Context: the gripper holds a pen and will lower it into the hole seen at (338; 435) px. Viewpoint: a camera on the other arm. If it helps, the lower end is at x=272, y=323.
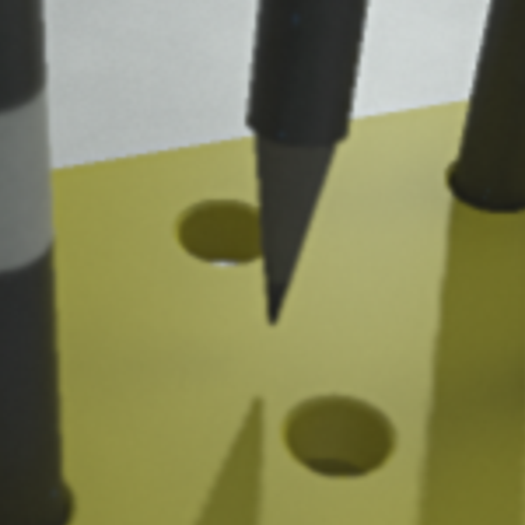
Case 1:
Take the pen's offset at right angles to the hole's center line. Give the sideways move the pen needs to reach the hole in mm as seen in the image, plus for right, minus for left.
+7.6 mm
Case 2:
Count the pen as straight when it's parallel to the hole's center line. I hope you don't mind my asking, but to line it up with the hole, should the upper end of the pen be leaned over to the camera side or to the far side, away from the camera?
Camera side
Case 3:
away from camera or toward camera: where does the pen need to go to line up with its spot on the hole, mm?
toward camera, 9.6 mm
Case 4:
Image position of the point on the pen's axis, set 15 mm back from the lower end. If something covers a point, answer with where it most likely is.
x=292, y=167
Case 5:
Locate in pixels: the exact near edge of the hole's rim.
x=334, y=473
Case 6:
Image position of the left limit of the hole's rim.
x=286, y=428
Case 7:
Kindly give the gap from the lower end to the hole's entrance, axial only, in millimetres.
4.1
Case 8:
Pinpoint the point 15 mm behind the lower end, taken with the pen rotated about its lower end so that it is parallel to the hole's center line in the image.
x=286, y=186
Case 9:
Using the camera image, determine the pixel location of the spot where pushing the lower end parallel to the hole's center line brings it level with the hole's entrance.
x=268, y=356
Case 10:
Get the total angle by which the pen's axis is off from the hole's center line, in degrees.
12.9
